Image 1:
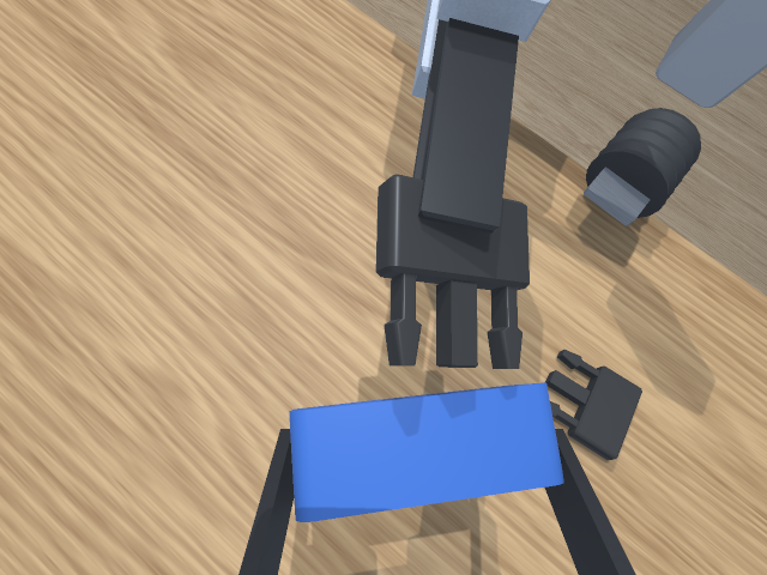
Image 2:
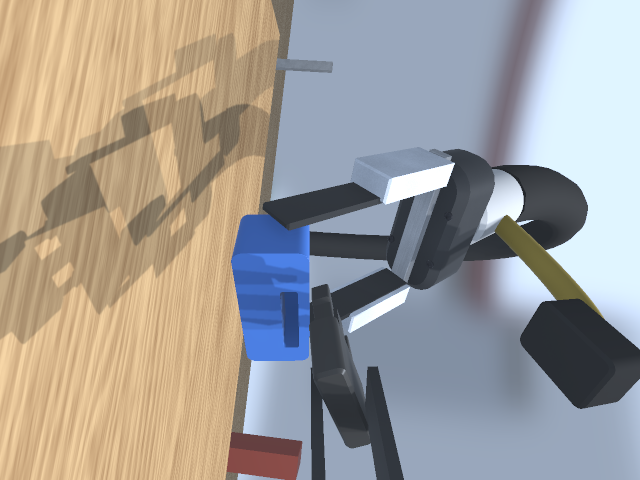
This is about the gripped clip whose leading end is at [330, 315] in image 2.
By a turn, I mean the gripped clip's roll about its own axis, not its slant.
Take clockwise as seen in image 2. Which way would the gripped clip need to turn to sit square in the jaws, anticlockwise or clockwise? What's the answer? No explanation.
Clockwise
